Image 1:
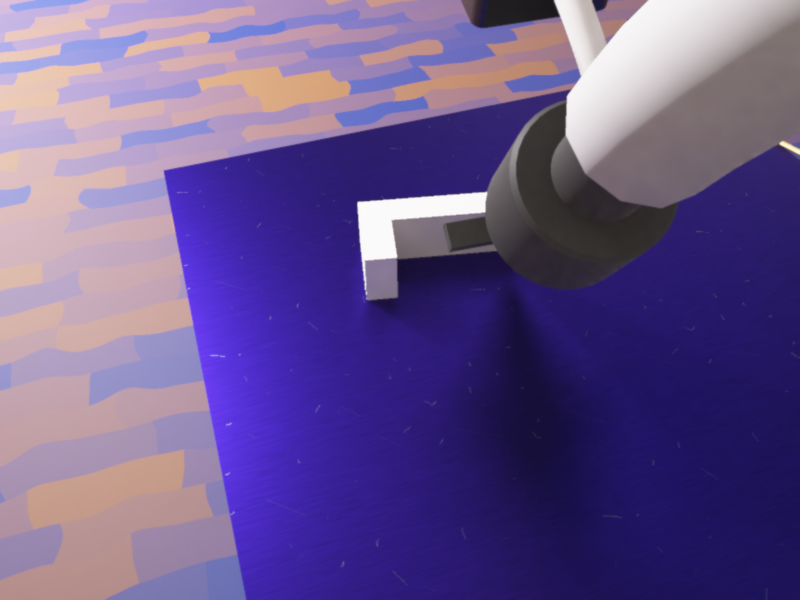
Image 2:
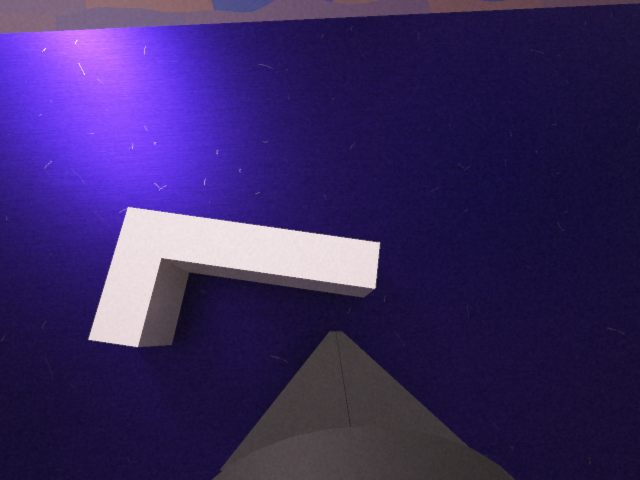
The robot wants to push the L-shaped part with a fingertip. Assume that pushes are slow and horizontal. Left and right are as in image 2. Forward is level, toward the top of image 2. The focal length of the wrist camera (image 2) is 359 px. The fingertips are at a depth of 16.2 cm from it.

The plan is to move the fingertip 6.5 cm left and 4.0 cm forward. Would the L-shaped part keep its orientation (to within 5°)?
Yes

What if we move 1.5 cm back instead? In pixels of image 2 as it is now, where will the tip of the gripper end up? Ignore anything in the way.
(335, 383)
